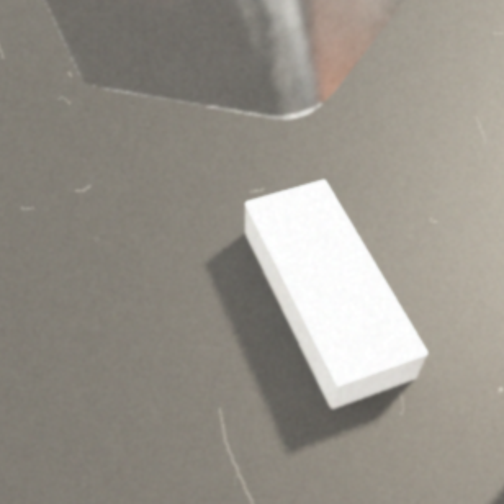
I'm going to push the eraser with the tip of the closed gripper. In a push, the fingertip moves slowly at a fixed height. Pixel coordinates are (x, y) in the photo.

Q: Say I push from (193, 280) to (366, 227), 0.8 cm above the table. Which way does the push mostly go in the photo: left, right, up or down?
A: right

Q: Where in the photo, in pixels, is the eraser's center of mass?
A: (327, 287)

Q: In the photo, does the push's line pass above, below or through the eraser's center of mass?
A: Above it

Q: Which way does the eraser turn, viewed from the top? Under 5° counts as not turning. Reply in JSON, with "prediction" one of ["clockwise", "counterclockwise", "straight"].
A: {"prediction": "clockwise"}
